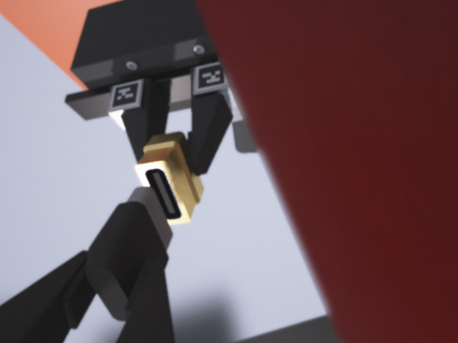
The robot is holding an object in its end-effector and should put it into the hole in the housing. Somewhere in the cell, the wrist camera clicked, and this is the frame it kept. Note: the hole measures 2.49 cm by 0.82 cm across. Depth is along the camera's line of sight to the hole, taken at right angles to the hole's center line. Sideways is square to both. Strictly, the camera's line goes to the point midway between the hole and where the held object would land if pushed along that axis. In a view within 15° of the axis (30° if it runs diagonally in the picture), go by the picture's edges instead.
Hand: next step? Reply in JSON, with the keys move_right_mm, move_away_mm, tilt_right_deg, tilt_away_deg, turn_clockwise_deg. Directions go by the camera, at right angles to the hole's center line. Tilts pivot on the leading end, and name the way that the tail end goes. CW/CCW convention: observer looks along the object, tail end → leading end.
{"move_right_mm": 0.1, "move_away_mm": 0.0, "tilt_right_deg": 0, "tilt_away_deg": 0, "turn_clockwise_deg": 0}
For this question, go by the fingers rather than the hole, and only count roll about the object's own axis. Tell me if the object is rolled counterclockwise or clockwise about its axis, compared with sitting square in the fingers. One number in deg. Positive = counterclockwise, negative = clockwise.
18
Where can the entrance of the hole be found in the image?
(163, 195)
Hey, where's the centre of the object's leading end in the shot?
(154, 213)
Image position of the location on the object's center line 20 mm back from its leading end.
(133, 255)
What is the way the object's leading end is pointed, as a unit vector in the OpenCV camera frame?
[0.09, -0.49, 0.87]
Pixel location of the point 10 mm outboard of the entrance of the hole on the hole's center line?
(155, 211)
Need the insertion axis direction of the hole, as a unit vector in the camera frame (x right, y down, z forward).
[0.09, -0.49, 0.87]
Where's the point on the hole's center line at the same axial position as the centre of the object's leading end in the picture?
(154, 213)
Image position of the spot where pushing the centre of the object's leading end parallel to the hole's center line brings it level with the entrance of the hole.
(163, 194)
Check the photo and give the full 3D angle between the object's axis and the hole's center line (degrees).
0
